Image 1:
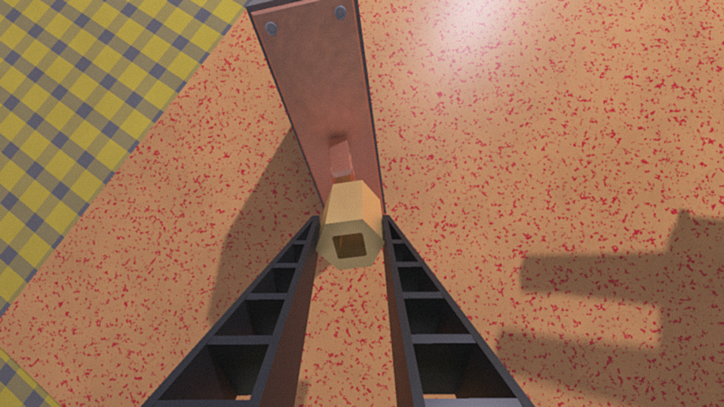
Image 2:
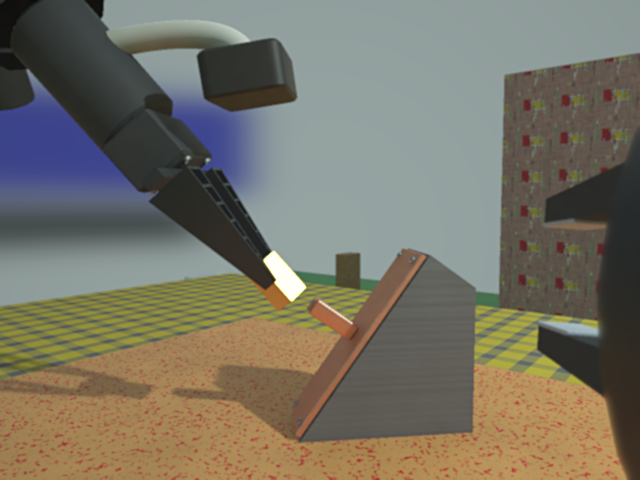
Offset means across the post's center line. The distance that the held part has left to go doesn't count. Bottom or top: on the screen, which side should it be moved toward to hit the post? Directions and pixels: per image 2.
top
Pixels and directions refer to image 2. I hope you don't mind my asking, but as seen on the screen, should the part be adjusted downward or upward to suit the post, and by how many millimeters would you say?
Upward, 3.3 mm
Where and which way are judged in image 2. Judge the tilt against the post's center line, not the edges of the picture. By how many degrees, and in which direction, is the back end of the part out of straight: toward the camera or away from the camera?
3°, away from the camera
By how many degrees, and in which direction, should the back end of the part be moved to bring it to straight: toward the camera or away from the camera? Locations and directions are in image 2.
3°, toward the camera
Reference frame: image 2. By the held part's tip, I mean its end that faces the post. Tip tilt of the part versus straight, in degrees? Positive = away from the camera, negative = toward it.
-3°
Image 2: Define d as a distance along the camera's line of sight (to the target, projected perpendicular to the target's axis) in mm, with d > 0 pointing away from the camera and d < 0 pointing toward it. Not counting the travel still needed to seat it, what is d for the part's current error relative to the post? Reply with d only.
-1.5
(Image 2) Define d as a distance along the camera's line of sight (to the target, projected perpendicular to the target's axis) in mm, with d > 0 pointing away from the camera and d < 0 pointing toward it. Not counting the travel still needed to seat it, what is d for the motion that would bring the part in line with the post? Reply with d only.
1.5
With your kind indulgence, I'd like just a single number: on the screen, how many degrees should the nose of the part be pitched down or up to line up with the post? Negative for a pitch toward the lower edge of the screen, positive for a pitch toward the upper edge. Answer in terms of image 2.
+14°
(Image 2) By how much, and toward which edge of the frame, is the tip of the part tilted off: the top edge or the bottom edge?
14° toward the bottom edge
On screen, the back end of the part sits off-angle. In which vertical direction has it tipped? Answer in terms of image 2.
Up
